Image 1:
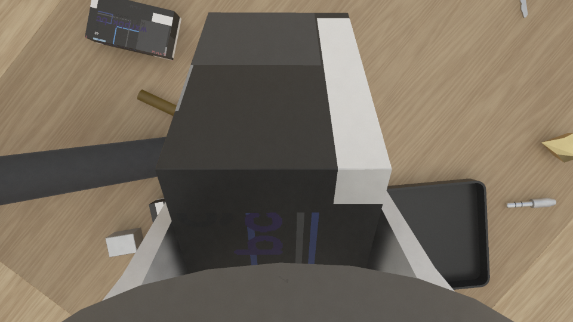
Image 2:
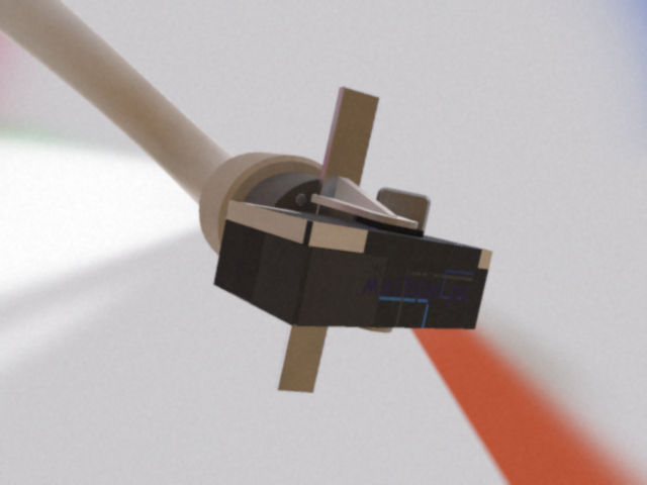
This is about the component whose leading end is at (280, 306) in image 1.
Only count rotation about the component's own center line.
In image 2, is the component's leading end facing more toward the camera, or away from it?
toward
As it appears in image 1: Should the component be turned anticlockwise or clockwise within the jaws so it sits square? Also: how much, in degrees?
anticlockwise, 1°
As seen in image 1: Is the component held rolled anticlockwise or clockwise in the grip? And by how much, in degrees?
clockwise, 1°
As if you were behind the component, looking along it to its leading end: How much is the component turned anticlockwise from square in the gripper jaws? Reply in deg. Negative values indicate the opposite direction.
-1
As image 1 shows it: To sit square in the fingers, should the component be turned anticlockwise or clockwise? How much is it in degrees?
anticlockwise, 1°
